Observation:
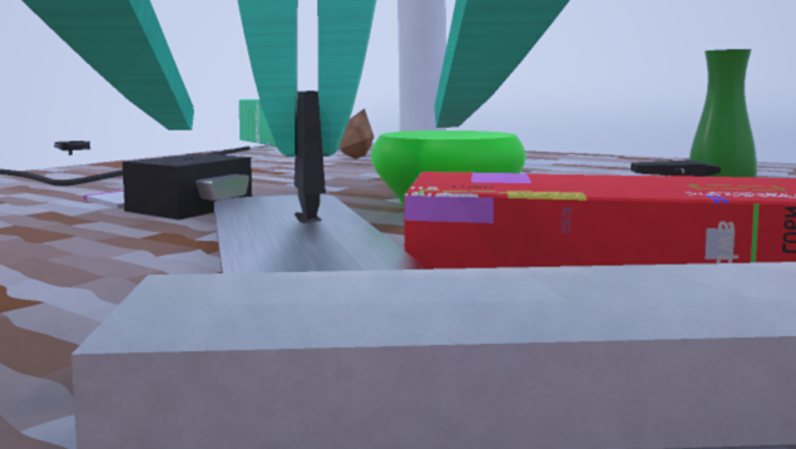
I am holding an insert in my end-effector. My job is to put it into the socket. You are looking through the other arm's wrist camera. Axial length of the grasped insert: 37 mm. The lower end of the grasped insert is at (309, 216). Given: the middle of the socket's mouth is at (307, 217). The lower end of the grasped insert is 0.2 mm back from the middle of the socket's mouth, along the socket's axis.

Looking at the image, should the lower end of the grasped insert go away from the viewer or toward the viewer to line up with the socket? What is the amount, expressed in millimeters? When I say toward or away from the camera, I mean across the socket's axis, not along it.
0 mm
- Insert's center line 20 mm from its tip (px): (308, 149)
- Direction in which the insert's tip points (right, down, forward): [0.01, 0.99, 0.11]
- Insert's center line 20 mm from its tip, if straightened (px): (308, 149)
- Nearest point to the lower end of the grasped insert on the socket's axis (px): (307, 216)
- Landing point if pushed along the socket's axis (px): (309, 217)
